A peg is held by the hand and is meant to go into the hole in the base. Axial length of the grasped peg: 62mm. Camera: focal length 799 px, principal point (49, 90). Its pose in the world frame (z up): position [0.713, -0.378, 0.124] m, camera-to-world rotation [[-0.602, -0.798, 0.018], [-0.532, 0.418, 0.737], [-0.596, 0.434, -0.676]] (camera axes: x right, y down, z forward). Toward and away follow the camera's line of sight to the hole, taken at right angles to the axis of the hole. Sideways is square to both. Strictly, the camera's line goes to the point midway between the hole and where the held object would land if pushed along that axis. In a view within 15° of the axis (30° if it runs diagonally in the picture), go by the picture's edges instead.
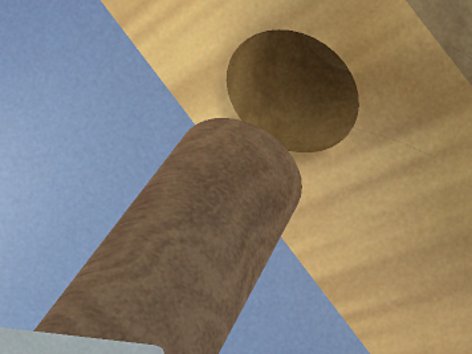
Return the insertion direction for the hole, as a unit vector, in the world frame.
[0.00, 0.00, -1.00]
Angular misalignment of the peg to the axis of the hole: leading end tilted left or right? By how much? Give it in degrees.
Left, 5°
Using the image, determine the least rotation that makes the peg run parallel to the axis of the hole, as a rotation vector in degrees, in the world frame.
[-1, 5, 0]
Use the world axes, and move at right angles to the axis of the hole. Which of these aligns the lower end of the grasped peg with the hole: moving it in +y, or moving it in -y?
-y
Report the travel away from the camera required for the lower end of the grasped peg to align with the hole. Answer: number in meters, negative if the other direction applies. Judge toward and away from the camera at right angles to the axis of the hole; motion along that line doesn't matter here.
-0.009
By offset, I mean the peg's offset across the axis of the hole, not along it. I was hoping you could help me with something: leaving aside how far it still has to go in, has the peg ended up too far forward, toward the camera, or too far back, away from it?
back
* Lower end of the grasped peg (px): (237, 172)
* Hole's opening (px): (289, 92)
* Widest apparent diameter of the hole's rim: 140 px
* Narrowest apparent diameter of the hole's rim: 113 px
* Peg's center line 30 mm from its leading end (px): (145, 315)
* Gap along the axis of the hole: 0.011 m
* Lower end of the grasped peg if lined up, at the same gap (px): (259, 126)
